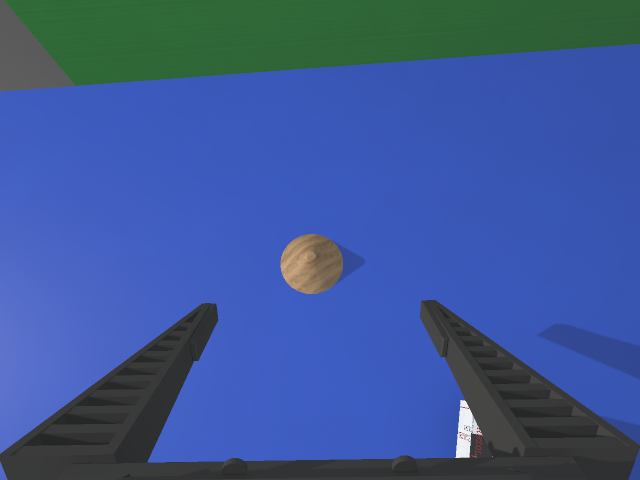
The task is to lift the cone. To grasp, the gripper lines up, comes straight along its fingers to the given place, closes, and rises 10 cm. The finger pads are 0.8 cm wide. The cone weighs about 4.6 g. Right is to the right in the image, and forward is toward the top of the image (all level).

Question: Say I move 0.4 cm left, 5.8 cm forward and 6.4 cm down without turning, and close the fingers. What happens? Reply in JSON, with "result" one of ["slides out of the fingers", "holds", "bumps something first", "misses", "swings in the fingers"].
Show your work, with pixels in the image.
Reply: Open fingertips: [247, 238] and [378, 237]
Their height above the table: 1.6 cm
Way in: clear.
Between the pads: nothing. They close 0.3 cm to the side of it.
Answer: {"result": "misses"}

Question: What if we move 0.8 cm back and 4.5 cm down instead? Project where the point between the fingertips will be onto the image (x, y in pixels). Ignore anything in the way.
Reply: [319, 340]

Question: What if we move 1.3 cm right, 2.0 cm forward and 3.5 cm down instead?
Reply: [343, 283]
